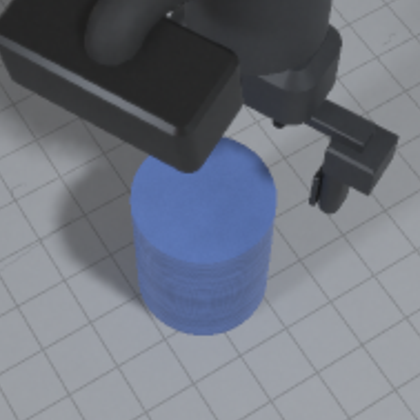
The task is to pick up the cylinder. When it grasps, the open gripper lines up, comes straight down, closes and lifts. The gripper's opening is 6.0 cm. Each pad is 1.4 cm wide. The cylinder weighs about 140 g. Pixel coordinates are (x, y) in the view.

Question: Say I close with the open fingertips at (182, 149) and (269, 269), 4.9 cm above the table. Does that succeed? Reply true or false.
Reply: true
